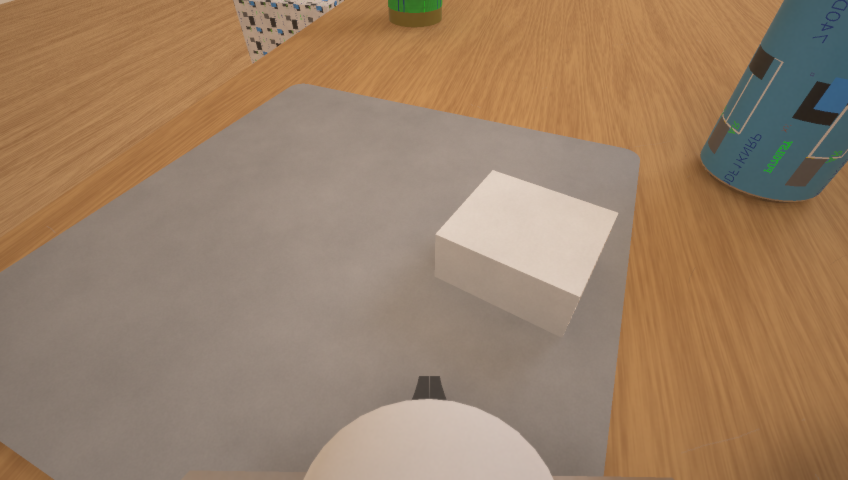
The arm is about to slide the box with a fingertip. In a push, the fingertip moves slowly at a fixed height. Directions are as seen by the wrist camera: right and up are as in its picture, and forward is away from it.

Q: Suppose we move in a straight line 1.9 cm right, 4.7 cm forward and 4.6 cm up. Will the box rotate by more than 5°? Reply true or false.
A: true

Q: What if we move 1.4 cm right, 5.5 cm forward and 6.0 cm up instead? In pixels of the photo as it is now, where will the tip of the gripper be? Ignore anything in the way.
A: (455, 233)
